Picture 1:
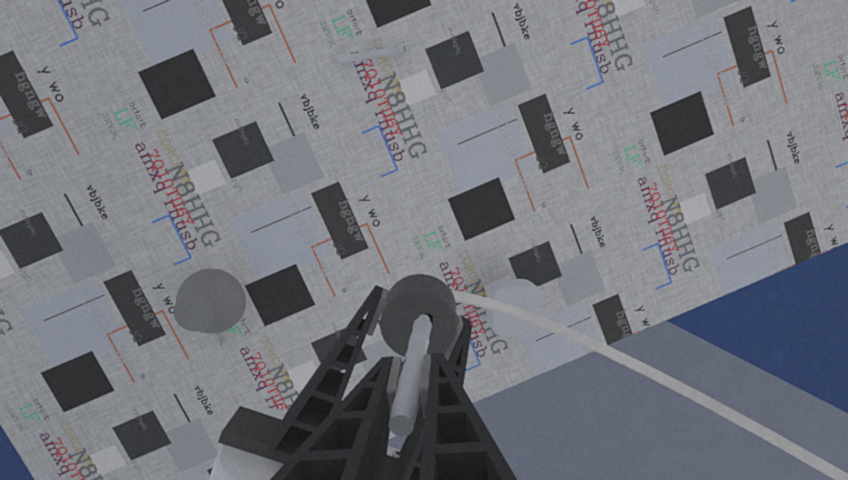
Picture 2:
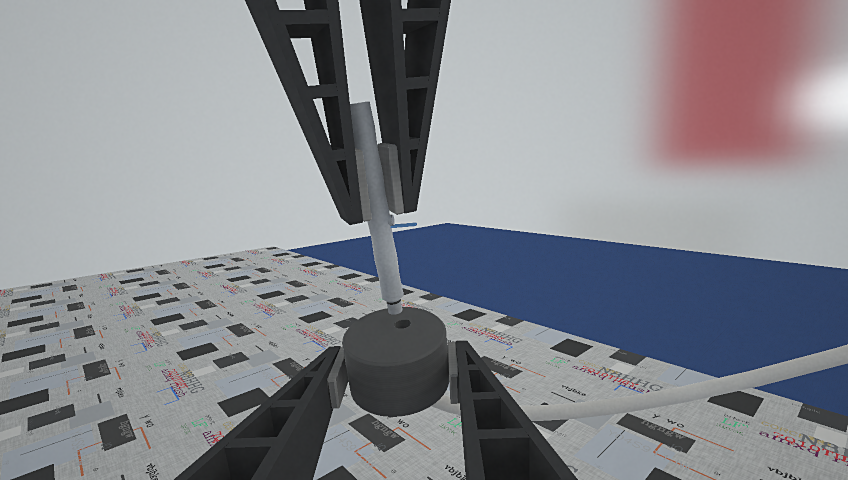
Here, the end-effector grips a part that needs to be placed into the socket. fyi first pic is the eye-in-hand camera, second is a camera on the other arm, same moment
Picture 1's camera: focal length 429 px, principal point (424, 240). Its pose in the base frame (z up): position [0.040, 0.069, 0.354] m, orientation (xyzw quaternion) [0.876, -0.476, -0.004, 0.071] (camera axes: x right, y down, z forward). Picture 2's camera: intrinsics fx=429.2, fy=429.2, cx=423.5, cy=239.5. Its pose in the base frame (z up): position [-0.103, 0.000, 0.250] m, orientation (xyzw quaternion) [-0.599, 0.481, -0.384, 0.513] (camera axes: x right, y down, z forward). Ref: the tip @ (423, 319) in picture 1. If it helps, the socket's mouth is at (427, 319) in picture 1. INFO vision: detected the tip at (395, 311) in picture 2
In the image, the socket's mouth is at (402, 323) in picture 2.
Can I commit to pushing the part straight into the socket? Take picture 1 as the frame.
Not yet. Tilt the part's tail end 3.0 deg to the right, pivoting on its tip. Move the part 1.3 mm to the right and 1.6 mm away from the viewer. Then push it straight in.
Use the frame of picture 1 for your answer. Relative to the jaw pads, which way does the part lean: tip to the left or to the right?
right
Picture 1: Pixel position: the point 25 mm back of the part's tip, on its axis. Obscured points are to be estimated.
(416, 356)
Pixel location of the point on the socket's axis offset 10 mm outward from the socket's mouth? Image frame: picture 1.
(426, 333)
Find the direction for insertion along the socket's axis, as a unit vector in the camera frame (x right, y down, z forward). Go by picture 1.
[0.04, -0.28, 0.96]
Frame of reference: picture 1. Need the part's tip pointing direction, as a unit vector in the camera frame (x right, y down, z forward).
[0.09, -0.25, 0.97]
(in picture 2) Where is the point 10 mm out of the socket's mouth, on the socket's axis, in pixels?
(398, 291)
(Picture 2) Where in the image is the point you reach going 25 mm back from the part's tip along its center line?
(380, 226)
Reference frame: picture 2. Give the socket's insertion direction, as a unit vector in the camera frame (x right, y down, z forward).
[0.08, 0.93, 0.35]
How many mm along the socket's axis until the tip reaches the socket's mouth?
3.5 mm
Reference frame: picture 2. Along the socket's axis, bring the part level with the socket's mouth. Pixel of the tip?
(396, 321)
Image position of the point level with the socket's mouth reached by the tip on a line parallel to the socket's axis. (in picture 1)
(424, 315)
